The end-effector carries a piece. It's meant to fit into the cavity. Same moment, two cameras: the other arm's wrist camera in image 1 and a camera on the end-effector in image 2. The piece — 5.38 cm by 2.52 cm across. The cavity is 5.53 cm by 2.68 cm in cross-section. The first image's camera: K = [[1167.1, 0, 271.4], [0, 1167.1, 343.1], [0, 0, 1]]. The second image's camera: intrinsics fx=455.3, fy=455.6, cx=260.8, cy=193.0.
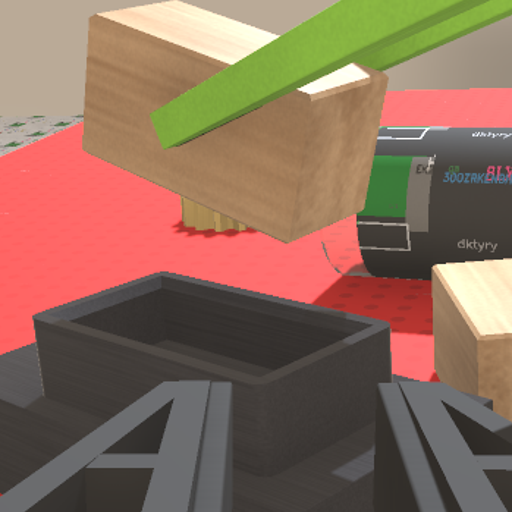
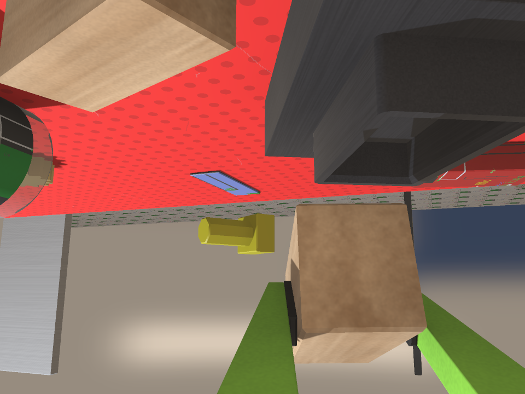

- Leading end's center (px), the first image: [220, 182]
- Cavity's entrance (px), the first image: [204, 319]
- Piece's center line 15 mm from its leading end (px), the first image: [228, 112]
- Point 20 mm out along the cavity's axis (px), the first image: [194, 219]
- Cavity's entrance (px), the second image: [404, 158]
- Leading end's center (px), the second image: [334, 243]
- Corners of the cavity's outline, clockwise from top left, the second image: [330, 180], [396, 120], [515, 125], [409, 183]
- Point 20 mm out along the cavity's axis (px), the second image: [408, 231]
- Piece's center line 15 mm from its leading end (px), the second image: [338, 296]
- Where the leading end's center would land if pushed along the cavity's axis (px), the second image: [332, 166]
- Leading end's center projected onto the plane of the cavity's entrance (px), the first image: [228, 287]
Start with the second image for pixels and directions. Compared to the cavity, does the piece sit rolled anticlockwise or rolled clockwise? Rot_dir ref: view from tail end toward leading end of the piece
Anticlockwise
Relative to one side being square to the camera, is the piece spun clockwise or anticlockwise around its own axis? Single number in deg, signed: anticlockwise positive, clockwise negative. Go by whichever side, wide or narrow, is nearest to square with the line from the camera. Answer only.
-10
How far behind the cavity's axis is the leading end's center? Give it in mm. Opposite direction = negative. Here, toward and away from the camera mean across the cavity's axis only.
+4.3
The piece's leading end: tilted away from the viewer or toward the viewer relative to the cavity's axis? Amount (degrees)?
15° away
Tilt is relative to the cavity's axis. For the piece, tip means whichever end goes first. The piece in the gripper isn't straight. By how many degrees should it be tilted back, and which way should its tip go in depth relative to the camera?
15°, tip toward the camera
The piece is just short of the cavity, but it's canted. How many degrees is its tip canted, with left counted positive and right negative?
+4°
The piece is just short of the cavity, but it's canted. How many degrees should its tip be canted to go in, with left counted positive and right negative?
-4°
